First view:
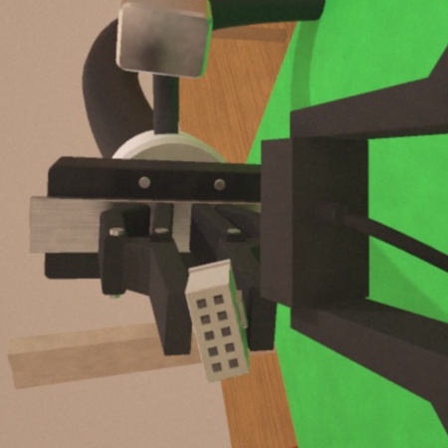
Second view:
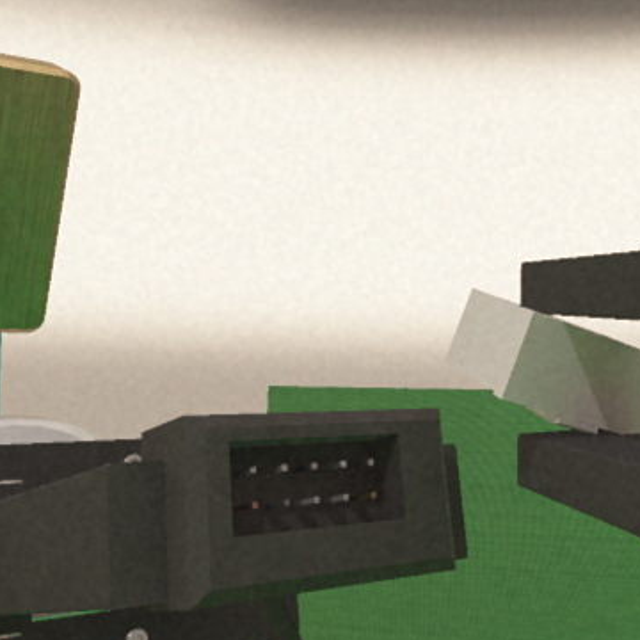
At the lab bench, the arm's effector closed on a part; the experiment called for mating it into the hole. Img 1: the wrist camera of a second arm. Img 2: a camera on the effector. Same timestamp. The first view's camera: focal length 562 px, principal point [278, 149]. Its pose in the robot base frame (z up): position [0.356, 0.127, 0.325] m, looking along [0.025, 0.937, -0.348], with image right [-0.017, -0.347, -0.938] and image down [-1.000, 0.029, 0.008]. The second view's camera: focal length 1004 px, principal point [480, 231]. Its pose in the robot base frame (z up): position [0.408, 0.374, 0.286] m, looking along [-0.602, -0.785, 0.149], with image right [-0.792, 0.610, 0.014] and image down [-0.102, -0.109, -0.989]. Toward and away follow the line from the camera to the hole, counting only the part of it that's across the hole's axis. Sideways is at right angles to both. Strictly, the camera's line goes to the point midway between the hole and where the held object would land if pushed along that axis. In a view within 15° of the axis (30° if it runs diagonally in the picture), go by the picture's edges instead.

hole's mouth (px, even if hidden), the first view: [288, 208]
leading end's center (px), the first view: [217, 333]
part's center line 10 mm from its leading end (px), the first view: [218, 317]
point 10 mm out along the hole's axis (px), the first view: [268, 206]
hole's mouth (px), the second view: [321, 481]
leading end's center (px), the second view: [525, 346]
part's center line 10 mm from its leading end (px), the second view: [563, 365]
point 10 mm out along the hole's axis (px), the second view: [362, 472]
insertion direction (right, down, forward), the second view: [-0.60, 0.29, 0.74]
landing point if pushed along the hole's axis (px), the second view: [495, 356]
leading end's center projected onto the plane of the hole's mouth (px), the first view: [230, 341]
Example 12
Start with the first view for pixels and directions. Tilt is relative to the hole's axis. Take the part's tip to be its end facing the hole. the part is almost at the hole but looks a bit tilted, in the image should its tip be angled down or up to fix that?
its tip should be angled up.
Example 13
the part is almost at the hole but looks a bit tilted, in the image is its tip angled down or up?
its tip is angled down.
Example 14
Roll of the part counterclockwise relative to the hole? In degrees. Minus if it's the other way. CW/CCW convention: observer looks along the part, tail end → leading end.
-14
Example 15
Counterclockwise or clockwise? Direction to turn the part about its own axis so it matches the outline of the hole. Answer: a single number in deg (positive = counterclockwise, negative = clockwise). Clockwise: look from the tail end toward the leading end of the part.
14
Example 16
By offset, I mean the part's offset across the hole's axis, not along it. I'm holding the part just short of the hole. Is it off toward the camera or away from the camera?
It's off toward the camera.
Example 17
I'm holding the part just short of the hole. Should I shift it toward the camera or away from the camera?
I should shift it away from the camera.
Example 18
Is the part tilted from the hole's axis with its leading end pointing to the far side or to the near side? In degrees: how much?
23° to the near side
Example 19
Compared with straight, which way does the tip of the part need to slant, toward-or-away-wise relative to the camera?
Away from the camera
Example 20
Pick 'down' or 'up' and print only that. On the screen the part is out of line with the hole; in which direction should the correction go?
up
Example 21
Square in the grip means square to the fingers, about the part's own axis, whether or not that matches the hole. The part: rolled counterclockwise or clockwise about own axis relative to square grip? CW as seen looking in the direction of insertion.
clockwise
